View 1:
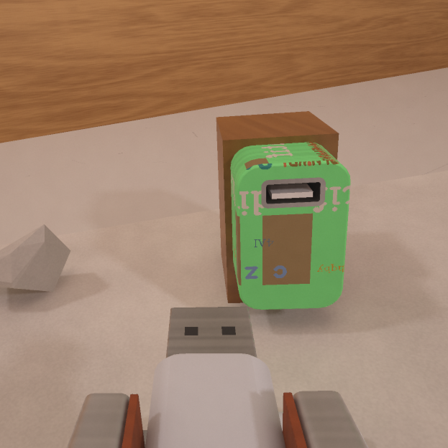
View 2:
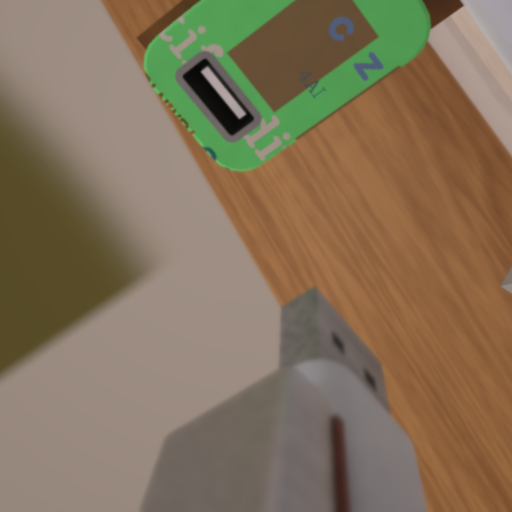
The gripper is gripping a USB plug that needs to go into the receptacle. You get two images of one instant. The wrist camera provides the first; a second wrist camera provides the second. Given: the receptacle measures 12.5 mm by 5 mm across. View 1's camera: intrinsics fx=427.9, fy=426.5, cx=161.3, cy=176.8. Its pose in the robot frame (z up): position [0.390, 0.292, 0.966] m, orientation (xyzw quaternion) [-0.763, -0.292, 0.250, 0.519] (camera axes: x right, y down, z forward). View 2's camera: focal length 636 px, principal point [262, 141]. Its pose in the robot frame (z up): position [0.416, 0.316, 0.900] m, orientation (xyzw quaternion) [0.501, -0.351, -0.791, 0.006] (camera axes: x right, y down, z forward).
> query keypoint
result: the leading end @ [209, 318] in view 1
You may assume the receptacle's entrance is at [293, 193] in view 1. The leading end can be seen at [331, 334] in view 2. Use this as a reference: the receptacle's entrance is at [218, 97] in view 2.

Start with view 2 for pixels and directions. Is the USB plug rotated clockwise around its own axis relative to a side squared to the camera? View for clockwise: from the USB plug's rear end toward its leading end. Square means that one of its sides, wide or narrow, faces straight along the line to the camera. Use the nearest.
No
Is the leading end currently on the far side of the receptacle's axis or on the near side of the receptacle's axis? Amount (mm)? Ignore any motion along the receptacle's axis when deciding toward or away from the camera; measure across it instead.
Far side, 12.2 mm
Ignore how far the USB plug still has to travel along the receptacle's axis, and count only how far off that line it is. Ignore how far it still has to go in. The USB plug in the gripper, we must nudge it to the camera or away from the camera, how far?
To the camera, 12.2 mm.
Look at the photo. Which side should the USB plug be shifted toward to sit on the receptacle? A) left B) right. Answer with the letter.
A
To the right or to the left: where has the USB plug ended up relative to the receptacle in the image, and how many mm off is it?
To the right, 18.1 mm
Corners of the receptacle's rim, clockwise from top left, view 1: [266, 184], [320, 181], [319, 201], [266, 204]
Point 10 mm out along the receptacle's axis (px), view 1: [303, 210]
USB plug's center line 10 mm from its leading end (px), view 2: [337, 405]
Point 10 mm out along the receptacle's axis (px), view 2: [209, 117]
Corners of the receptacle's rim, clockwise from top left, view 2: [181, 76], [205, 56], [255, 119], [231, 136]
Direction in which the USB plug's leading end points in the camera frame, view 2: [0.05, -0.35, 0.94]
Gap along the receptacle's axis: 39.2 mm
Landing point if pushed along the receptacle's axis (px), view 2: [321, 184]
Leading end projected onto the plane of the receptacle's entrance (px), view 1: [202, 213]
